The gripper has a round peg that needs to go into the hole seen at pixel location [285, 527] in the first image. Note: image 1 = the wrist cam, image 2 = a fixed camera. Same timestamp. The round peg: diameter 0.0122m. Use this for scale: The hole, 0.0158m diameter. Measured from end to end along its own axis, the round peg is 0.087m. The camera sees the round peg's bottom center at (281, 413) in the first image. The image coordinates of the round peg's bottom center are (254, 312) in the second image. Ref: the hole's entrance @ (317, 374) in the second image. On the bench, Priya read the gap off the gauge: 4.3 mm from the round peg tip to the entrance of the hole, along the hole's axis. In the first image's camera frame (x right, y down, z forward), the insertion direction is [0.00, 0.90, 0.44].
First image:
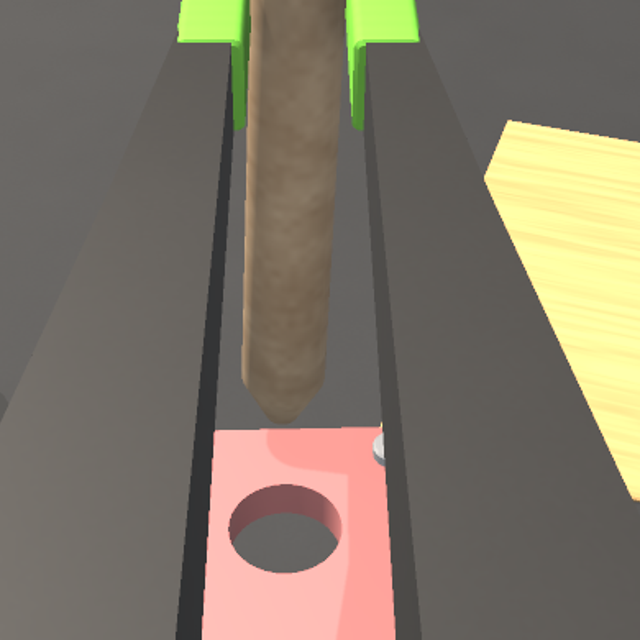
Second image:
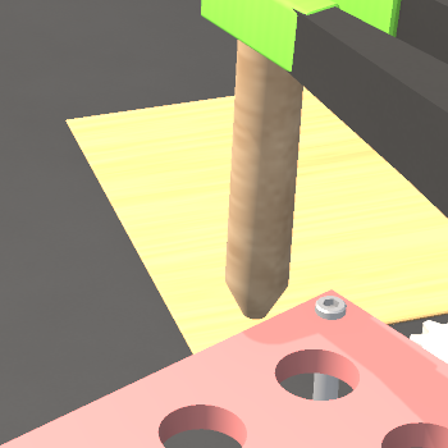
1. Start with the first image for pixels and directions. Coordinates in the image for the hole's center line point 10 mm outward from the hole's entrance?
(284, 473)
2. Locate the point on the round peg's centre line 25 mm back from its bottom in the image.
(287, 276)
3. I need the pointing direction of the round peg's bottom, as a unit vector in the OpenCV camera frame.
[-0.04, 0.90, 0.43]
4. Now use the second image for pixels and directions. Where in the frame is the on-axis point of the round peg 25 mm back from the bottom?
(261, 199)
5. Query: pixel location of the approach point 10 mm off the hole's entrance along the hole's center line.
(319, 330)
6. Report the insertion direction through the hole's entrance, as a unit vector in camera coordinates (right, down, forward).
[0.02, 0.88, 0.47]
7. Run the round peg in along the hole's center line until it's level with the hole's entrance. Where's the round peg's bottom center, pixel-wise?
(254, 330)
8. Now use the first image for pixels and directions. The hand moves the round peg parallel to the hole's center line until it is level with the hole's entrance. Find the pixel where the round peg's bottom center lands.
(282, 435)
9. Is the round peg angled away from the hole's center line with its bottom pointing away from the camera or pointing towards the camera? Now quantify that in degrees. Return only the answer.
0 degrees
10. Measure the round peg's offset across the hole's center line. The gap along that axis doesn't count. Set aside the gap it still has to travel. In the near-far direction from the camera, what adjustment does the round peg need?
Move it nearer the camera.
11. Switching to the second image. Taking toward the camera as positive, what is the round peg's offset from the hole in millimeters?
-12.6 mm
